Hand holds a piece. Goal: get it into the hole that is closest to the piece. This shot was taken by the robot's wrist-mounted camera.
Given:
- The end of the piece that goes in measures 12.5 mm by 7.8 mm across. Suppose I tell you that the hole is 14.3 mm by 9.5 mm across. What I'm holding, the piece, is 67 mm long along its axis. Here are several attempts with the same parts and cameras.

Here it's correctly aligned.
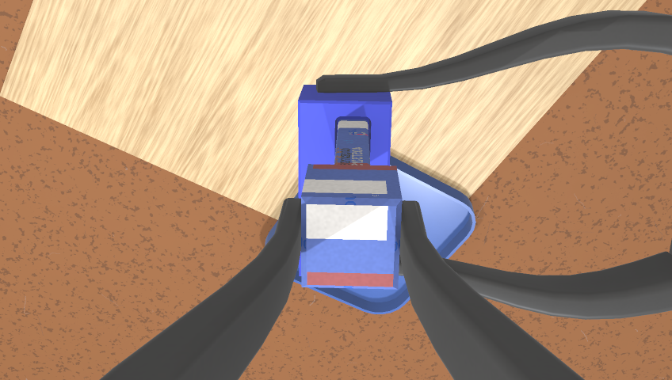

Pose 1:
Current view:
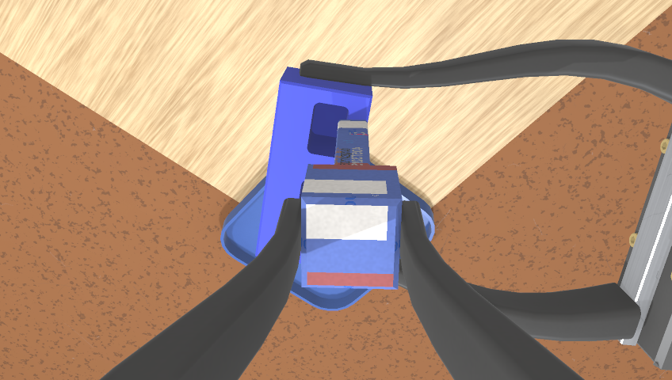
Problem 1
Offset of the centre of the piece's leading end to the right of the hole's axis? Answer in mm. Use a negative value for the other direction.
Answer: 6.8

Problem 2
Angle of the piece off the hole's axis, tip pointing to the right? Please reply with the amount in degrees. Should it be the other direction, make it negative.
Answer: 0

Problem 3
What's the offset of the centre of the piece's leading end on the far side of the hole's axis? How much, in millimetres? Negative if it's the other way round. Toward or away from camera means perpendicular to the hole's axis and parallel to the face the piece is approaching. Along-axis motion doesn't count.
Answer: 2.4

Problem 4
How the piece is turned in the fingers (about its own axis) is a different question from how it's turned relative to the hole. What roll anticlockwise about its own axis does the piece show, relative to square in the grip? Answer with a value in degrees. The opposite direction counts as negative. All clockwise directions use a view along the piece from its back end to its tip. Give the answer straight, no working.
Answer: 0

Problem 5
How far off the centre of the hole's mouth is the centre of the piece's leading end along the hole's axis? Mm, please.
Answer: Can't tell exactly from nearly end-on: about 0 to 14 mm. A side view would settle it.

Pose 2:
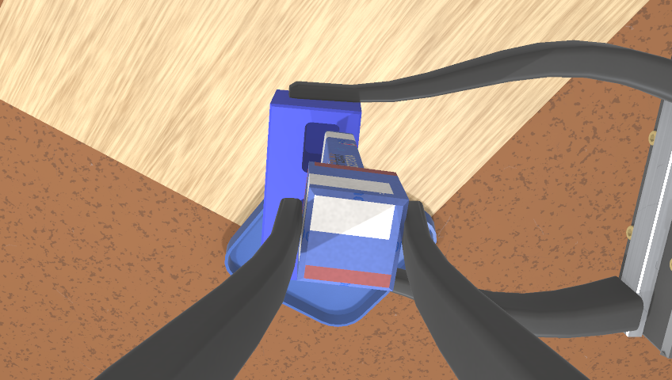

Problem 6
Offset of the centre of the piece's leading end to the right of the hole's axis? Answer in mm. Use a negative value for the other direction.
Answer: 4.3

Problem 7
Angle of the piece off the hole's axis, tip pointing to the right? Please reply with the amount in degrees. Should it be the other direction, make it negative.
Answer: -2

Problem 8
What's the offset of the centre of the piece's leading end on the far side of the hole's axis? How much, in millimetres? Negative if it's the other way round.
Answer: 0.4

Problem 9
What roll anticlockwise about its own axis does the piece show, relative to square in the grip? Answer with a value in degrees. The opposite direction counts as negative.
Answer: -7

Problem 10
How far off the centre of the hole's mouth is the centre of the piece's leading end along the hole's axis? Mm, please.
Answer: Can't tell exactly from nearly end-on: about 0 to 17 mm. A side view would settle it.

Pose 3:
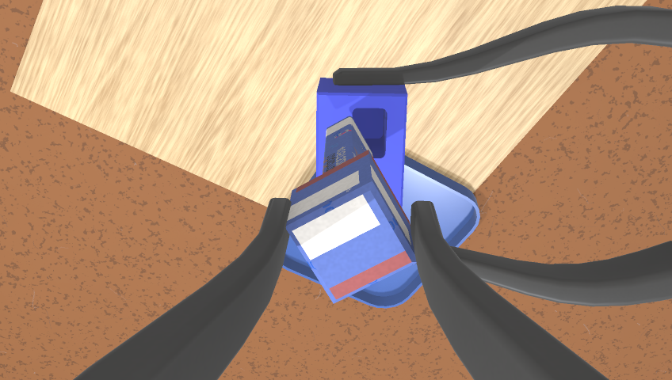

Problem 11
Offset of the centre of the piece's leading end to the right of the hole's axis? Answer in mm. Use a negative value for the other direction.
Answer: -5.3

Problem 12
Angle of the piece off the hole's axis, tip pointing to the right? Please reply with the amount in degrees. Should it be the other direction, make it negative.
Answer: -1

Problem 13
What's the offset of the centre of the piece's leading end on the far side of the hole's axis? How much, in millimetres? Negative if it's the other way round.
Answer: 0.3

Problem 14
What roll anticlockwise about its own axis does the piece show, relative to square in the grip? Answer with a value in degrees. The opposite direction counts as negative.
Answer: 30
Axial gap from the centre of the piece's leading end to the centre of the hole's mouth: 7.2 mm

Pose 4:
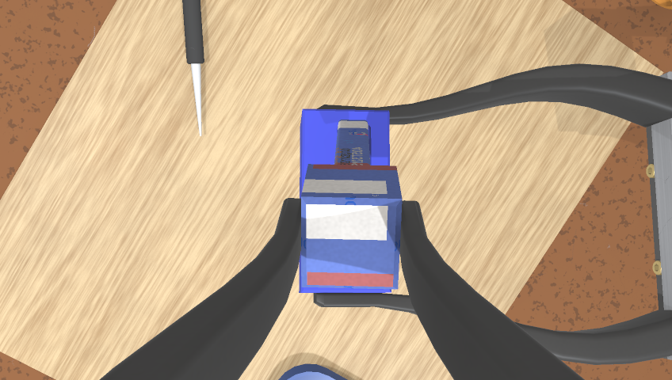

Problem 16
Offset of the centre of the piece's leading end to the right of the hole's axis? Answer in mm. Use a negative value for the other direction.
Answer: -1.5

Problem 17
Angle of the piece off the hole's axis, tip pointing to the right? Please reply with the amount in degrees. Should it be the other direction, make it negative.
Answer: 6

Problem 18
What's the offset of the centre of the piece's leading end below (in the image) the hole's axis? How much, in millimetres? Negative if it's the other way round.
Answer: 0.8

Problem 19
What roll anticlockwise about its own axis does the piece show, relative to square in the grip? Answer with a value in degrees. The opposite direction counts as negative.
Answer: 0

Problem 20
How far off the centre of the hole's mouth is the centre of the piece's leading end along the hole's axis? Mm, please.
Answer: Can't tell exactly from nearly end-on: about 3 to 24 mm. A side view would settle it.

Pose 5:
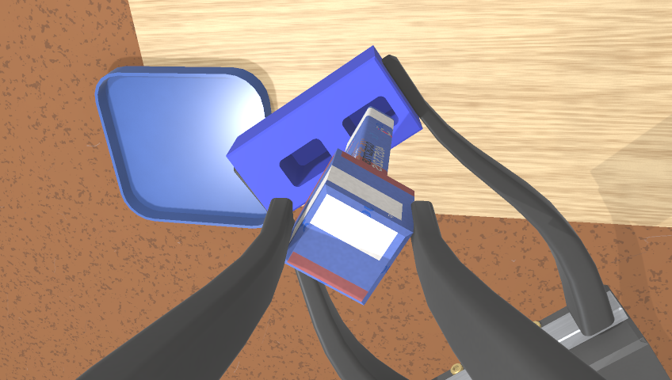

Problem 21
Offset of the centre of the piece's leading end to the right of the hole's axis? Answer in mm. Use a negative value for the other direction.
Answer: -0.1

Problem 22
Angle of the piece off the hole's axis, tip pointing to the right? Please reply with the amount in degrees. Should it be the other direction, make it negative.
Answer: 5

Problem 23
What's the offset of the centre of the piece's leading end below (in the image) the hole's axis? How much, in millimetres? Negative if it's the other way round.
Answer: -0.2

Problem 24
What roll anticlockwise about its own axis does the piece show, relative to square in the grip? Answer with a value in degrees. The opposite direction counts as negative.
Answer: -28

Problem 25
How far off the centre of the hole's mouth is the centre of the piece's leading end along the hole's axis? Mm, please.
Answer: Can't tell exactly from nearly end-on: about 5 to 26 mm. A side view would settle it.

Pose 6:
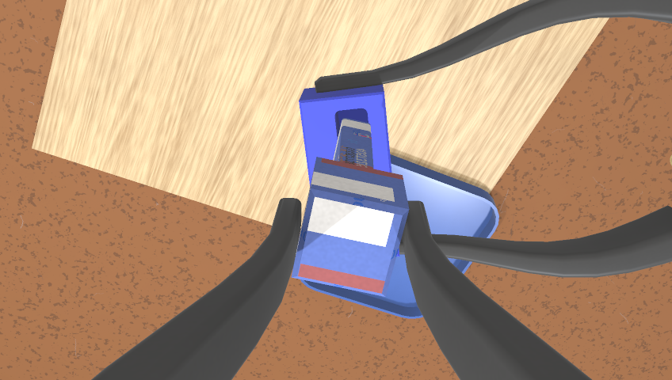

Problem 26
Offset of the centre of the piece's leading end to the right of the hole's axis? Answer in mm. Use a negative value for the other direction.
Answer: -0.2

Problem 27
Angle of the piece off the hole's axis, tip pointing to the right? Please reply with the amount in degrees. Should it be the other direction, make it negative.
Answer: 0

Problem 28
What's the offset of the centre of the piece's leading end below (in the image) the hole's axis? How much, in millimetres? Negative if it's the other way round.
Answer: -1.6

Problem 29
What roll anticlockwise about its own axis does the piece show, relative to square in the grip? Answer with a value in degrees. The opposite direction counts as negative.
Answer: -11

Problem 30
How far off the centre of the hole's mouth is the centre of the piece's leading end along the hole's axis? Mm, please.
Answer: Can't tell exactly from nearly end-on: about 11 to 32 mm. A side view would settle it.

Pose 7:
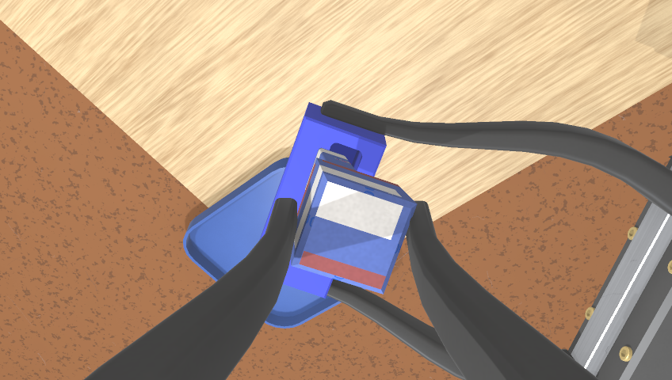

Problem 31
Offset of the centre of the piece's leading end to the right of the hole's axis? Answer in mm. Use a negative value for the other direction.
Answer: -3.9

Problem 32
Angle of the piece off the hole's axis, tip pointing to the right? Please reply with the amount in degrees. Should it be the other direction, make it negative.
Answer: -6

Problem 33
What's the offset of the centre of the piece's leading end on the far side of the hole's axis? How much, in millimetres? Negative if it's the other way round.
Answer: -2.2

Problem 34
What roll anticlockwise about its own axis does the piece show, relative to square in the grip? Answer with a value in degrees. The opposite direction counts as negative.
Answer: -18
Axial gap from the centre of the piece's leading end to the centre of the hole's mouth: 12.5 mm
